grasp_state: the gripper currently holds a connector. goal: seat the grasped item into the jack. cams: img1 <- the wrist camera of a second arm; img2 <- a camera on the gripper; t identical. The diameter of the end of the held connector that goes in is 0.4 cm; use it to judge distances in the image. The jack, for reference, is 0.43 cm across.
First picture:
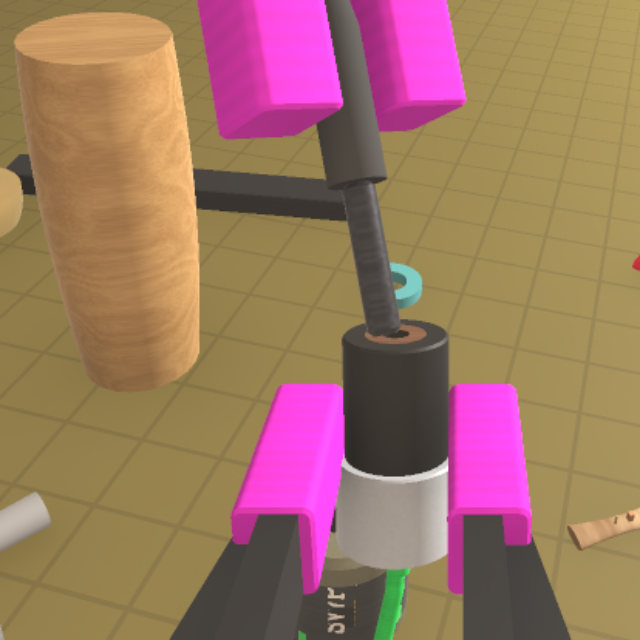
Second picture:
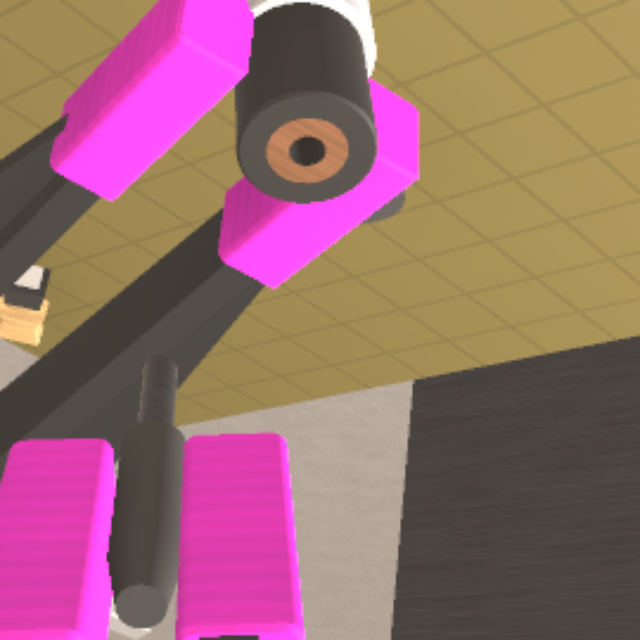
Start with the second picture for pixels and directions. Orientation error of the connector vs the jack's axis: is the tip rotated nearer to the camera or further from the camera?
Further

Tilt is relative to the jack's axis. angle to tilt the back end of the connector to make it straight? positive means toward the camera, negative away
-19°

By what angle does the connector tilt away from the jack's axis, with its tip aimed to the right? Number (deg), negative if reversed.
0

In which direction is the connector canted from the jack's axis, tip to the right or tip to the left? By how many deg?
0°

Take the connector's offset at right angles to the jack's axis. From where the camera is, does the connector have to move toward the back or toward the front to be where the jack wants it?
front

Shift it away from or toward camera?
Toward
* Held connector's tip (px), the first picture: [385, 334]
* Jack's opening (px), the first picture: [395, 334]
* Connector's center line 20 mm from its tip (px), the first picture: [354, 166]
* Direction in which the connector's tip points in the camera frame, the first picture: [0.19, 0.98, -0.11]
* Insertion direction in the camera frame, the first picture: [0.00, 0.99, 0.15]
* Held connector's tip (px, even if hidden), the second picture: [160, 368]
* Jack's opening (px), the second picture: [307, 151]
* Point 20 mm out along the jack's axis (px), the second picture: [318, 271]
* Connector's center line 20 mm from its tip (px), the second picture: [153, 459]
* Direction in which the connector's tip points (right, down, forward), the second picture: [0.00, -0.32, 0.95]
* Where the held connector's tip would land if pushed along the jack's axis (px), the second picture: [163, 310]
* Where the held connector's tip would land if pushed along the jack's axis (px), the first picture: [386, 414]

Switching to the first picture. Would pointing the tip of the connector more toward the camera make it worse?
Yes

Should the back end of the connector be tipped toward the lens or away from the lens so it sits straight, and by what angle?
Toward the lens, 16°

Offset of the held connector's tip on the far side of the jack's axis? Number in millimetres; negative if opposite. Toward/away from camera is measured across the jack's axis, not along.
-30

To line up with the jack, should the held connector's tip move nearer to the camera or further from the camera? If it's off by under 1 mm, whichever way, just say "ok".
Further
